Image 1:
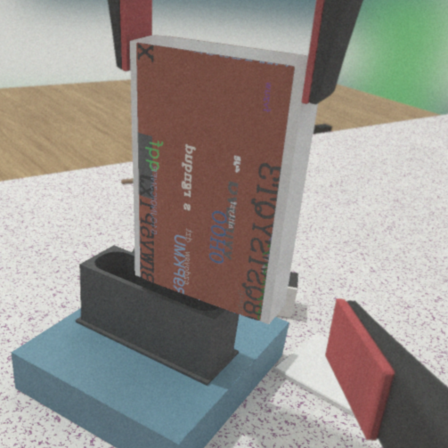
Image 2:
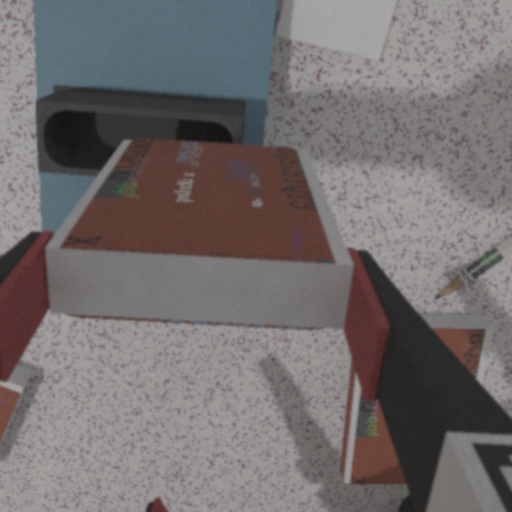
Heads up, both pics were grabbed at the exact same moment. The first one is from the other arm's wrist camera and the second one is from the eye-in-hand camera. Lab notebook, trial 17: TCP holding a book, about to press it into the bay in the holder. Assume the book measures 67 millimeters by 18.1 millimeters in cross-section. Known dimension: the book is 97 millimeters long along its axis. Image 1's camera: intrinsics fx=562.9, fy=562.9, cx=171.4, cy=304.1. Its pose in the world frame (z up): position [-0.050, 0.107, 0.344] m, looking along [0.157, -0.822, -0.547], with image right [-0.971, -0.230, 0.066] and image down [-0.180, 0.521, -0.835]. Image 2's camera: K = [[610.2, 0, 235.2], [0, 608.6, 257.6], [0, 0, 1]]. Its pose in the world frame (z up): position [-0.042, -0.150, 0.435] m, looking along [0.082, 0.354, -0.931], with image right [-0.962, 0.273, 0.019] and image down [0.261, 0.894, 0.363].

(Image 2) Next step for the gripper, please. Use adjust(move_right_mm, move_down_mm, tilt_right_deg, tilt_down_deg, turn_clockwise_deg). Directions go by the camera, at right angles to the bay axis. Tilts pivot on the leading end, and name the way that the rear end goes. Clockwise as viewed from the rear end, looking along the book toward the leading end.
adjust(-27.6, -6.7, 1, -3, 1)
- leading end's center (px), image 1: (206, 289)
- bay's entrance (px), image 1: (158, 279)
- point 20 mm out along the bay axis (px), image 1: (161, 241)
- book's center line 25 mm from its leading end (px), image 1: (209, 238)
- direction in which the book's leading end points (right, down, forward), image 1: [-0.02, 0.82, 0.58]
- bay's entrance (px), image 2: (139, 144)
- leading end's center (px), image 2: (213, 167)
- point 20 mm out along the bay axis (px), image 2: (131, 156)
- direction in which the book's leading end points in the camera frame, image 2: [0.00, -0.41, 0.91]
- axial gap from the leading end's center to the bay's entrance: 8 mm
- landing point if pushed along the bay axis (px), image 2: (213, 162)
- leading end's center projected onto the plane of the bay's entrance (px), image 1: (204, 303)

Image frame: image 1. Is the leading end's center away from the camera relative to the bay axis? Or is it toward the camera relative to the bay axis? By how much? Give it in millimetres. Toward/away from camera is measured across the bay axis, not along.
toward, 18 mm

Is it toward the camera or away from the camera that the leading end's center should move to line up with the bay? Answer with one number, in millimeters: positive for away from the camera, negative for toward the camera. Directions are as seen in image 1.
18
